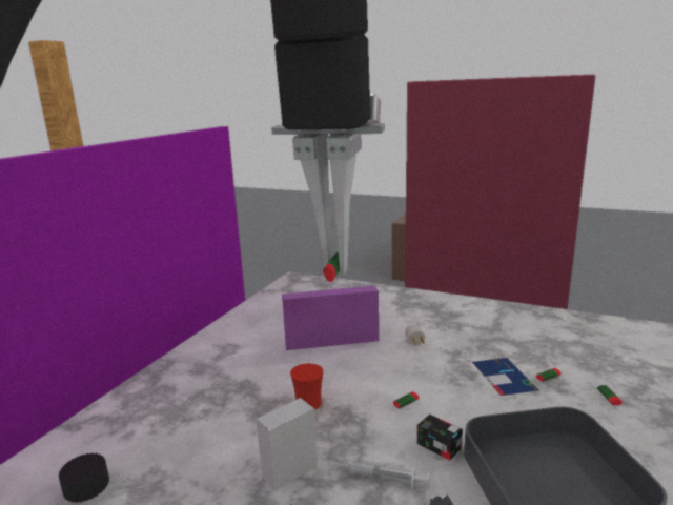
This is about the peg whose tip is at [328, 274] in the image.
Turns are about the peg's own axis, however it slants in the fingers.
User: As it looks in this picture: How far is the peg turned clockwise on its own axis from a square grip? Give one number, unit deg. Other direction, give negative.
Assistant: -18
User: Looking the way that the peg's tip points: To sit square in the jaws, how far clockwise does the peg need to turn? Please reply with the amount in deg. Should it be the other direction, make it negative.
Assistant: -18
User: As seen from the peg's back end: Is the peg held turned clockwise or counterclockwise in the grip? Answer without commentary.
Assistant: clockwise
